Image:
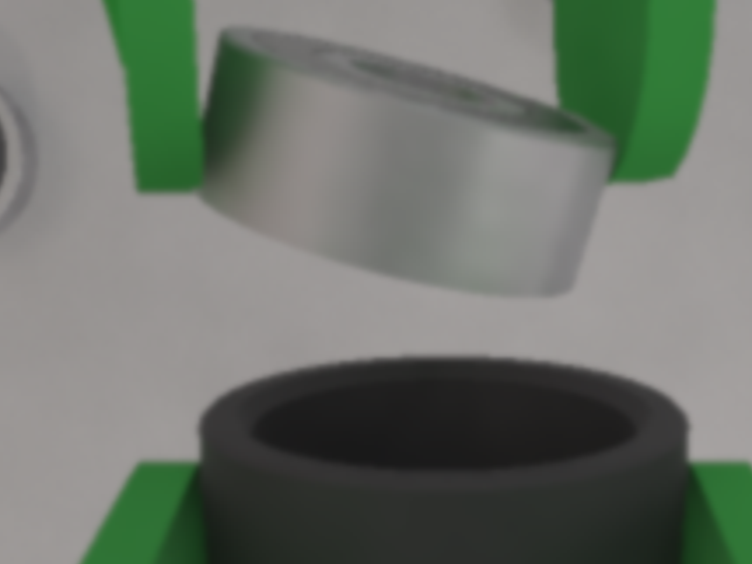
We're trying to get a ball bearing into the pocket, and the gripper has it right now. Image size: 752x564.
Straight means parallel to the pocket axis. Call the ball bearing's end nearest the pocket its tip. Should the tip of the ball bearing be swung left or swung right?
It should be swung right.

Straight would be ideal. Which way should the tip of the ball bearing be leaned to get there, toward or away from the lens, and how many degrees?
Toward the lens, 4°

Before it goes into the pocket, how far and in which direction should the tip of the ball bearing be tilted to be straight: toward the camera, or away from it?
4° toward the camera

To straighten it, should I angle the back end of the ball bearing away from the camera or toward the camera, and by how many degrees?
Away from the camera, 4 degrees

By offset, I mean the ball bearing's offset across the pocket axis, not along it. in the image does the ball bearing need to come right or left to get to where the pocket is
right
